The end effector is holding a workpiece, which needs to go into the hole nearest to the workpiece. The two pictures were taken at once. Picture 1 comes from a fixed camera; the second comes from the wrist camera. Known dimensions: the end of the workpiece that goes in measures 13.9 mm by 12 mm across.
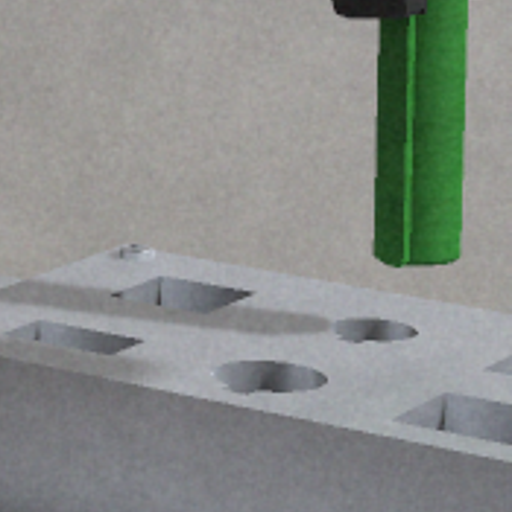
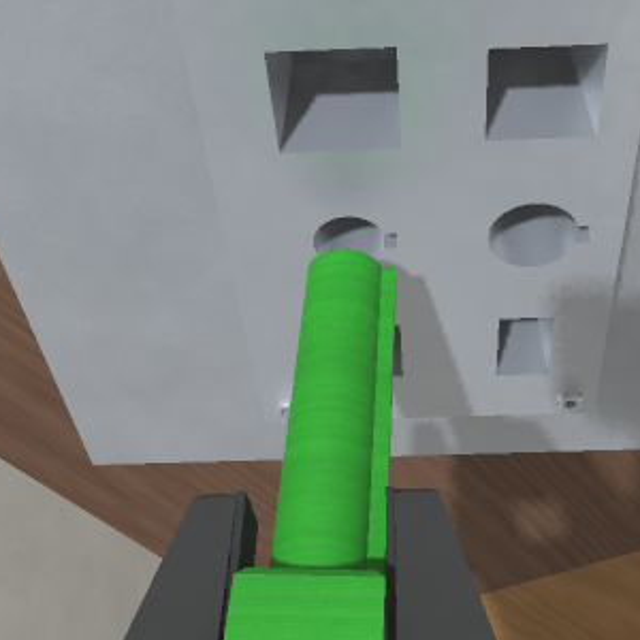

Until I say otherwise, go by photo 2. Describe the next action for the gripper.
Swing the workpiece's back end 2 deg to the right and 5 deg nearer to the camera, pivoting on its tip. Move the workpiece 6 mm further from the camera. Then slide it straight in.
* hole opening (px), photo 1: (372, 329)
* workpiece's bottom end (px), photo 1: (416, 259)
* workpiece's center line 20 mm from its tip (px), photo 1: (420, 119)
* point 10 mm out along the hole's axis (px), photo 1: (378, 262)
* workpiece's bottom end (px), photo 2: (346, 269)
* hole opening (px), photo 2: (349, 242)
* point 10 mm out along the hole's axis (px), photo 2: (347, 287)
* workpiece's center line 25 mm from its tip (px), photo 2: (332, 420)
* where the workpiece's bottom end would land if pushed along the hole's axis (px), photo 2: (348, 218)
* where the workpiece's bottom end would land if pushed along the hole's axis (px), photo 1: (410, 337)
